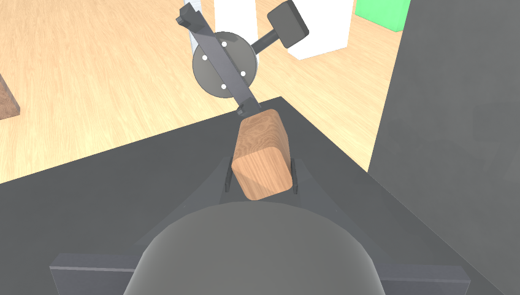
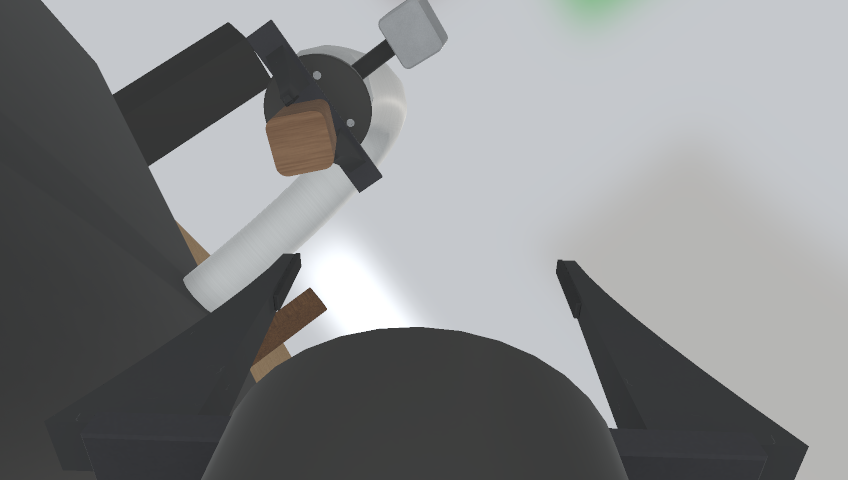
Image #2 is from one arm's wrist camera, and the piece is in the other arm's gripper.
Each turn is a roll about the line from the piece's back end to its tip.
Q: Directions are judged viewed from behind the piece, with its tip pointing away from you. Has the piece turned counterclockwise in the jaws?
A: yes
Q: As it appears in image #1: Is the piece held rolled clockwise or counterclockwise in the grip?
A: counterclockwise
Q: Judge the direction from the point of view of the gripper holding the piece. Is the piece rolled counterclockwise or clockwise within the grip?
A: counterclockwise
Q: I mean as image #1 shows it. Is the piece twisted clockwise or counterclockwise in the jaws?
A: counterclockwise
